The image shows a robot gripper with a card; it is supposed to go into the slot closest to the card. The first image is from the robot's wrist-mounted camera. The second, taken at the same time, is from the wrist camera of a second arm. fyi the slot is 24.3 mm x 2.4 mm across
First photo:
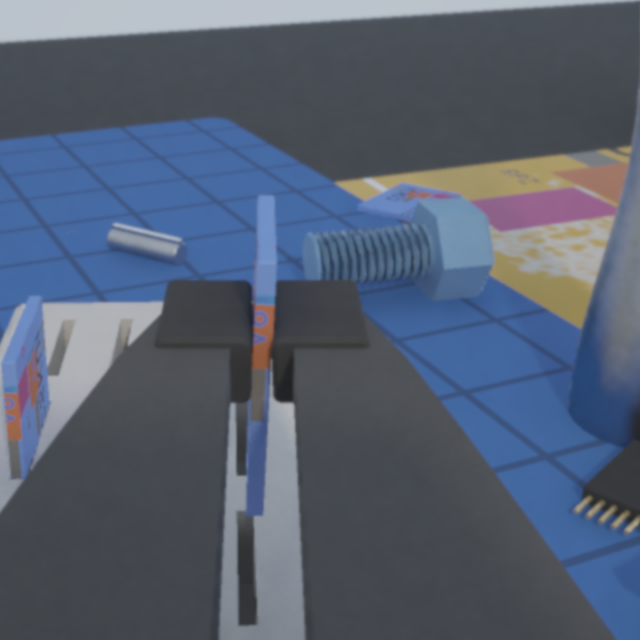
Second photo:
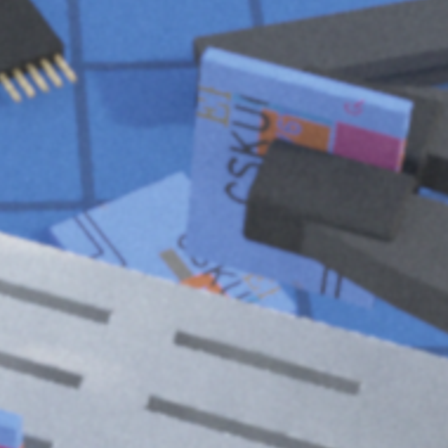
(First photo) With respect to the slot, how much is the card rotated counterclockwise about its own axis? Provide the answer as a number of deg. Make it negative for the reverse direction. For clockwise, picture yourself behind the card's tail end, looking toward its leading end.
-2
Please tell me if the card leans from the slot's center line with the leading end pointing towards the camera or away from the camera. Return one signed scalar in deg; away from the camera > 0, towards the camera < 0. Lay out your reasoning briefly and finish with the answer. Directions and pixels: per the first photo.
Leading end at (254, 462)
30 mm back along its center line: (265, 241)
If it were straight, that would be at (254, 242)
The difference has a component of 1.0 px away from the camera
At about 2.98 px/mm, that's 1.0 / 2.98 = 0.3 mm
Its tail end leans asin(0.3 / 30) = 1° that way, so its leading end points towards the camera
=> -1
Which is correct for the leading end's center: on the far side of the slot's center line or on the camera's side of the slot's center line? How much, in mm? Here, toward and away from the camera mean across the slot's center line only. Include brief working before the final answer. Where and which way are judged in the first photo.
The first photo: leading end at (254, 462), slot at (246, 562)
The second photo: leading end at (279, 277), slot at (266, 361)
Let g be the gap along the axis, d the offset away from the first photo's camera, and s the offset to the right in the first photo
s ≈ 1.1 mm
In the first photo it looks 12.1 mm out along the axis: 0.8 g + 0.6 d = 12.1
In the second photo it looks 0.1 mm across the axis (right is positive): -0.98 d + 0.19 s = 0.1
Solving: g = 15.0 mm, d = 0.1 mm
=> Far side, 0.1 mm
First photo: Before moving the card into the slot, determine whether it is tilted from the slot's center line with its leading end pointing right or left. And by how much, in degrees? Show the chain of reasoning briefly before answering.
Leading end at (254, 462)
30 mm back along its center line: (265, 241)
If it were straight, that would be at (254, 242)
The difference has a component of 11.3 px right
At about 8.47 px/mm, that's 11.3 / 8.47 = 1.3 mm
Its tail end leans asin(1.3 / 30) = 2° that way, so its leading end points left
=> Left, 2°
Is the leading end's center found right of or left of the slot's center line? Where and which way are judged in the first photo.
Right
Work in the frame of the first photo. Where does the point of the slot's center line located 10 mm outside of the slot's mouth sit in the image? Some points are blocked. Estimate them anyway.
(246, 497)
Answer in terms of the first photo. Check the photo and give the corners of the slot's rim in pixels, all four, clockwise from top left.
(236, 509), (253, 509), (258, 624), (238, 624)
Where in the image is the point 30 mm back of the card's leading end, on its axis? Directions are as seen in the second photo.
(304, 92)
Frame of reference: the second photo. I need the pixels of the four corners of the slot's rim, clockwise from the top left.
(178, 329), (361, 381), (357, 395), (172, 342)
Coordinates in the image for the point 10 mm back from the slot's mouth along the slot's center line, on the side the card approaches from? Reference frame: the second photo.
(273, 310)
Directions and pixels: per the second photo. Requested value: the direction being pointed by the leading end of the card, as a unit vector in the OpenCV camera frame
[-0.03, 0.72, 0.70]
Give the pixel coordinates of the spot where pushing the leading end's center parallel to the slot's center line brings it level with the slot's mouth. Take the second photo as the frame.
(268, 355)
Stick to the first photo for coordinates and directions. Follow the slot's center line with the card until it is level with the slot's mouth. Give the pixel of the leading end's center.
(255, 561)
